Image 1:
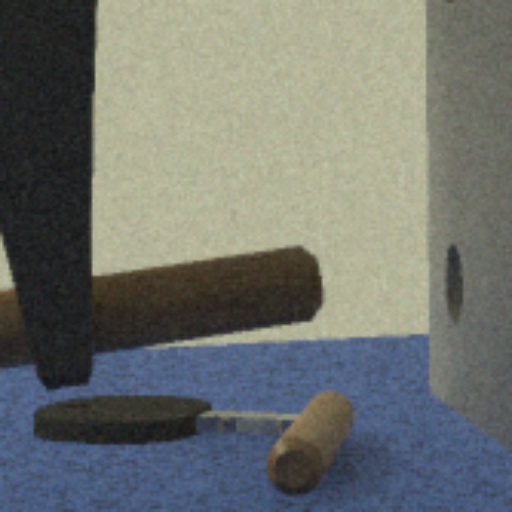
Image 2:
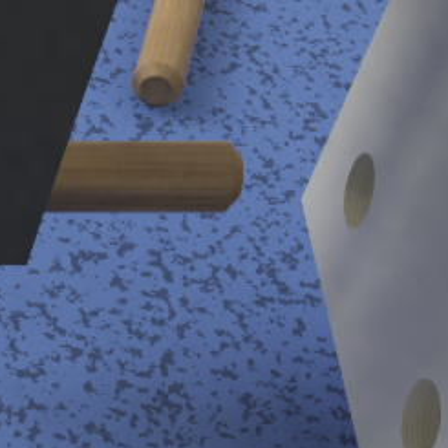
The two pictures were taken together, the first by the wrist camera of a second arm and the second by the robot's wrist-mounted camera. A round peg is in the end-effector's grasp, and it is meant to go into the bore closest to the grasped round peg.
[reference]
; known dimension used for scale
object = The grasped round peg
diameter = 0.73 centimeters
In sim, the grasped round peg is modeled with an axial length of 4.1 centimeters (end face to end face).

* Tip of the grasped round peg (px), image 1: (319, 280)
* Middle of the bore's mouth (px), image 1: (453, 284)
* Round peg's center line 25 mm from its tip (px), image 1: (60, 320)
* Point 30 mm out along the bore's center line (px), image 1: (148, 291)
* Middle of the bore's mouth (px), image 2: (358, 190)
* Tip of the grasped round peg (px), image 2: (238, 176)
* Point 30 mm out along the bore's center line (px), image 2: (82, 163)
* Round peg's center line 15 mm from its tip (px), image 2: (95, 176)
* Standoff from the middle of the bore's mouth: 14 mm
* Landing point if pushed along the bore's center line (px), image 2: (361, 189)
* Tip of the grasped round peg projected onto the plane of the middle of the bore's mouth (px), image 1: (454, 278)
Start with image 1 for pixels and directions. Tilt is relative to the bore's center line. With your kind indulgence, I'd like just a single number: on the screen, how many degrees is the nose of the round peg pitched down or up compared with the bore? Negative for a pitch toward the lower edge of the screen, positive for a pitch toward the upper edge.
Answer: +7°
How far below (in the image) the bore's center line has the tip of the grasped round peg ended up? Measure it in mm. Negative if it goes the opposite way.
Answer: -1
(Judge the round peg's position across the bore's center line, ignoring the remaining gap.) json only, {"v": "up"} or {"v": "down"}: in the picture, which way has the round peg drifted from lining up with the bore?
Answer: {"v": "up"}
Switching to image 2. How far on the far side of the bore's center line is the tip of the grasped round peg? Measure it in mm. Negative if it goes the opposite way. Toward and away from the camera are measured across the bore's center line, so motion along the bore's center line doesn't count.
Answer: -1
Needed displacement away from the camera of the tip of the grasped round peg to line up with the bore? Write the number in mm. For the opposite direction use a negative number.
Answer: 1
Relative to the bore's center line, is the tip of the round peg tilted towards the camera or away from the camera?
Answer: Towards
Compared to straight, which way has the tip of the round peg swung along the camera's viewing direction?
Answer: Toward the camera
